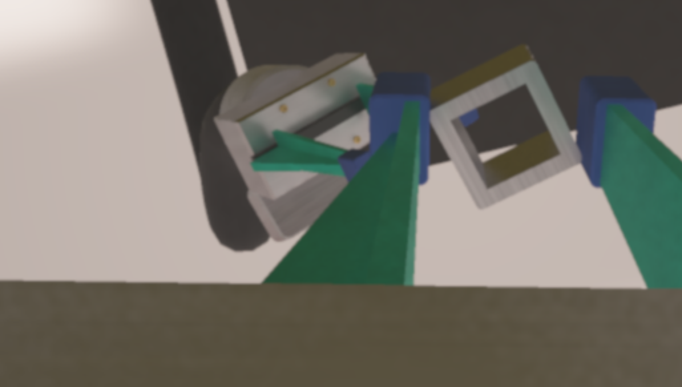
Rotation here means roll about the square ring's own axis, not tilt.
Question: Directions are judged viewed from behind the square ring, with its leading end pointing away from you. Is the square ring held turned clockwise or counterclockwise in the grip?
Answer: Counterclockwise
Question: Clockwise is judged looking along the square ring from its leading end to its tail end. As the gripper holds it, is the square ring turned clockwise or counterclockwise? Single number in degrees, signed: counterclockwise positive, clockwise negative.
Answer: -28
